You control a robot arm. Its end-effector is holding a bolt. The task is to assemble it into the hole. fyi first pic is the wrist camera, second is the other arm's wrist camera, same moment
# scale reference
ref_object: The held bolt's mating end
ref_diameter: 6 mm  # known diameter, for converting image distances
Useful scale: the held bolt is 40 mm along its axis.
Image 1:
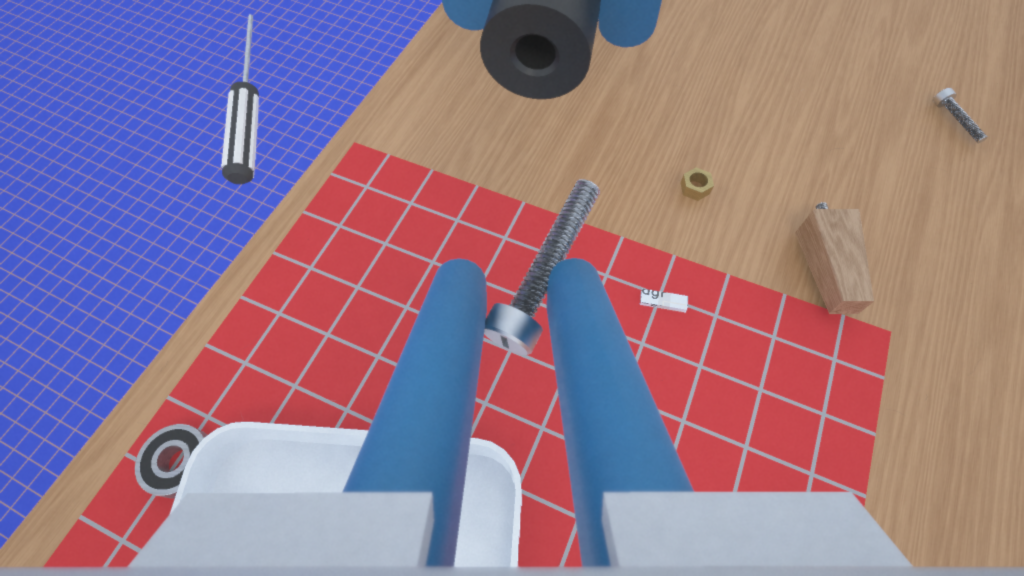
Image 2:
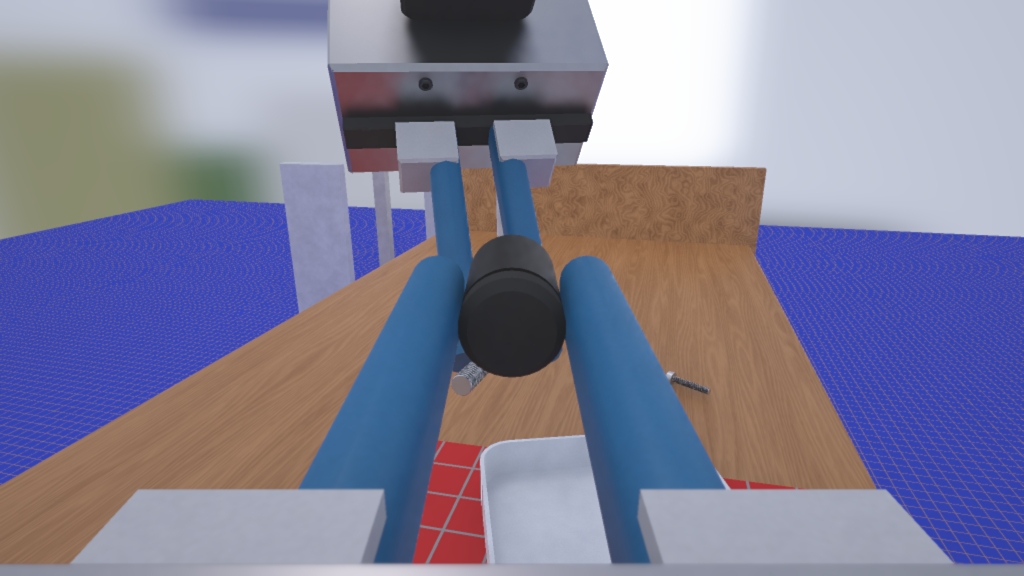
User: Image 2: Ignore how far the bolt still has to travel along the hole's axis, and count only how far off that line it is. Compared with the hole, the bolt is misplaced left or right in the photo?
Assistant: Left
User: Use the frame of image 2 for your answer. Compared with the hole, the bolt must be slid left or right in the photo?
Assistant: Right
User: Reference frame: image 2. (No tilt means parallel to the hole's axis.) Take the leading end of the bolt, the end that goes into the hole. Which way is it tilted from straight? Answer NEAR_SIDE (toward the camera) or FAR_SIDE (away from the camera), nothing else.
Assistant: NEAR_SIDE
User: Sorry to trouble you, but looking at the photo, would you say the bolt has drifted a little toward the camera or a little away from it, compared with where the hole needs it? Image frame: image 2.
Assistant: away
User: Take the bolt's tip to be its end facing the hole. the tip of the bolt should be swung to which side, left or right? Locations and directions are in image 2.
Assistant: right
